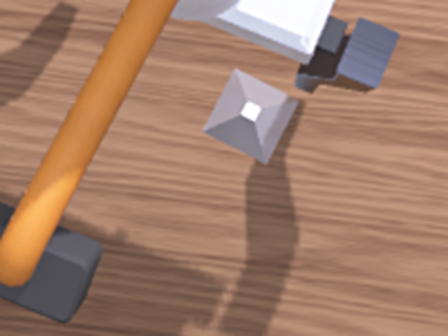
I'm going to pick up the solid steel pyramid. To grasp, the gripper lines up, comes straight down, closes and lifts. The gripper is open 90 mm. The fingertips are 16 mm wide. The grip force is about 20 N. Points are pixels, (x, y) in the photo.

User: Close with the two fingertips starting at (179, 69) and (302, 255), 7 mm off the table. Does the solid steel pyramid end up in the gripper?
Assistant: No.
